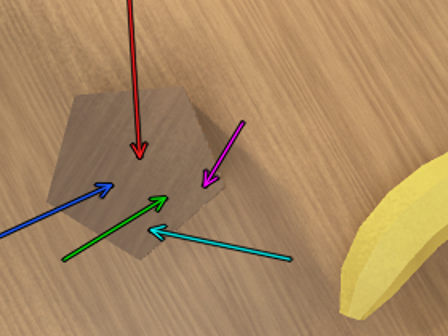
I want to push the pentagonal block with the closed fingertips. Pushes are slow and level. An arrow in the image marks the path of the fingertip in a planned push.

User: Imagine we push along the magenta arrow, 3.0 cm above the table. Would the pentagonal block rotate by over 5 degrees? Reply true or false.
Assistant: true
